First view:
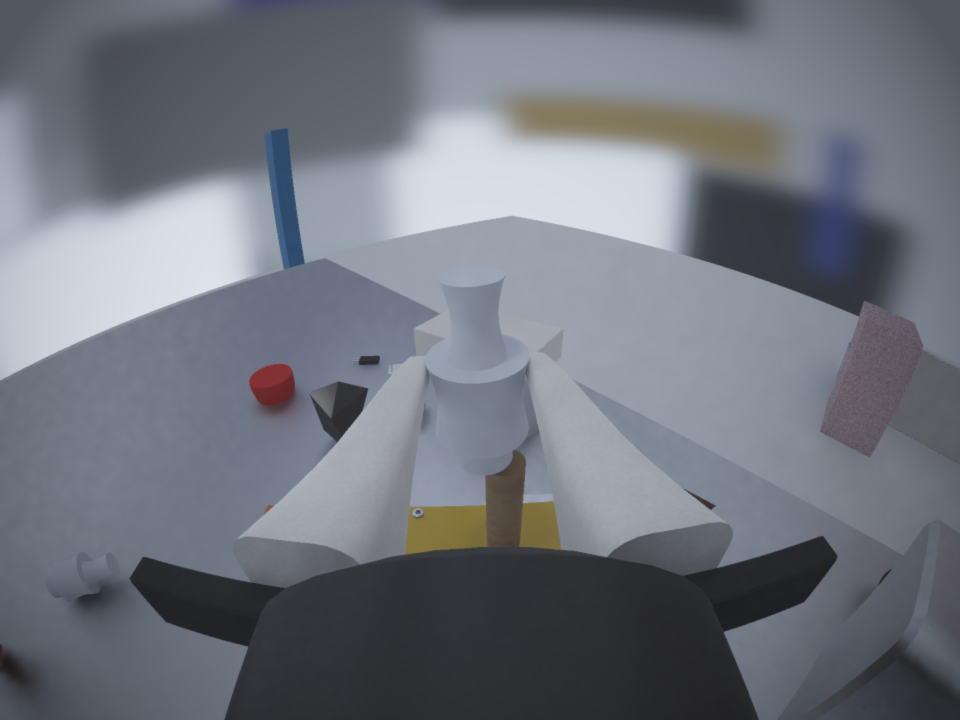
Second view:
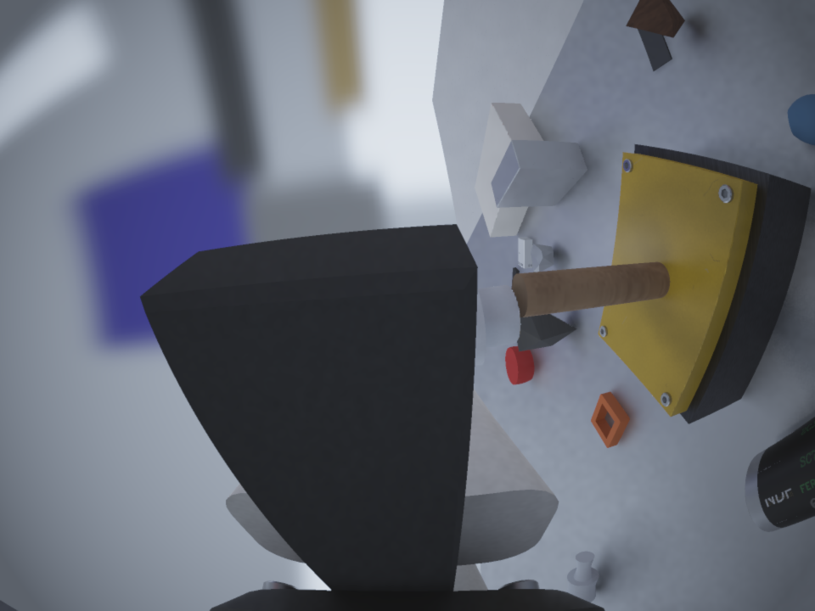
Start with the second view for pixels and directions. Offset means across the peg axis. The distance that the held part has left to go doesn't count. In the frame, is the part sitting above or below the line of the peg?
Below

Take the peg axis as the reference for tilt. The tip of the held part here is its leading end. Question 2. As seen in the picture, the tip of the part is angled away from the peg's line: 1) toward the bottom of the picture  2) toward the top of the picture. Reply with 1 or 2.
2

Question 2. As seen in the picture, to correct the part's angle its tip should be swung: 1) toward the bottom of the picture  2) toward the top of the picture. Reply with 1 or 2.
1

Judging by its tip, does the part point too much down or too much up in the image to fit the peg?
up

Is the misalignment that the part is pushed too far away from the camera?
Yes
